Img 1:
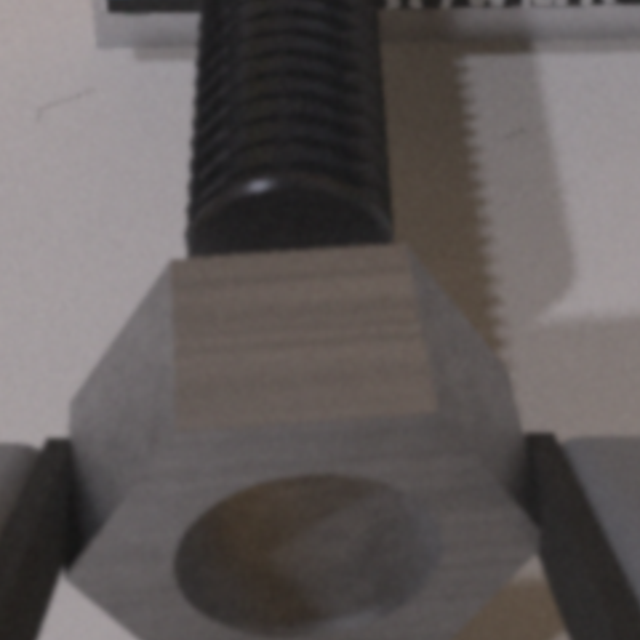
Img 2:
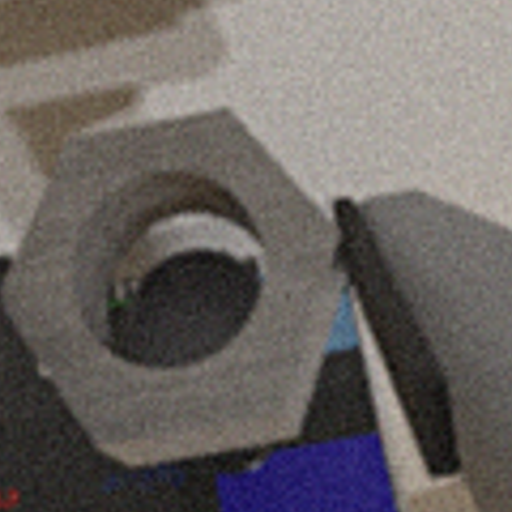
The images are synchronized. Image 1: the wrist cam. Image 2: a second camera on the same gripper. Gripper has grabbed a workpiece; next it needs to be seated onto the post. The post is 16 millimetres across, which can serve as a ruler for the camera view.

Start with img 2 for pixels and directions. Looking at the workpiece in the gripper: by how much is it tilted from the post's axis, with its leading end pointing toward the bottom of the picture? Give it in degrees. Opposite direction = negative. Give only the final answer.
-0.6

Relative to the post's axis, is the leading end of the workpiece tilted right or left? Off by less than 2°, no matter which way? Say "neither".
Right

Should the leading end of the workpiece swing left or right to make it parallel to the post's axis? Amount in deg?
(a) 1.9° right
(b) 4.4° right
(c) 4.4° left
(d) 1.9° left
c

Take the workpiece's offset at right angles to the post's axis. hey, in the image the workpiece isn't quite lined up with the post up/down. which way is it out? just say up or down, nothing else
down

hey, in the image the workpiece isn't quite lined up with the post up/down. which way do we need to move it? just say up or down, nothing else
up
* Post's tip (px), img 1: [290, 258]
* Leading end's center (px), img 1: [290, 383]
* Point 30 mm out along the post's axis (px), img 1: [292, 629]
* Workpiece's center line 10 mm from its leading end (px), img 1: [303, 509]
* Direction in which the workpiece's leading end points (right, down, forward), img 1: [-0.08, -0.58, 0.81]
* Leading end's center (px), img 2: [192, 302]
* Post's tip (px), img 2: [200, 322]
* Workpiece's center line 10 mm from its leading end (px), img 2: [174, 276]
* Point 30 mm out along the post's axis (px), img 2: [172, 239]
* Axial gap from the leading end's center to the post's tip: 12.4 mm
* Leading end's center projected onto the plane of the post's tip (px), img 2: [202, 332]
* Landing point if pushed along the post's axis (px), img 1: [289, 249]
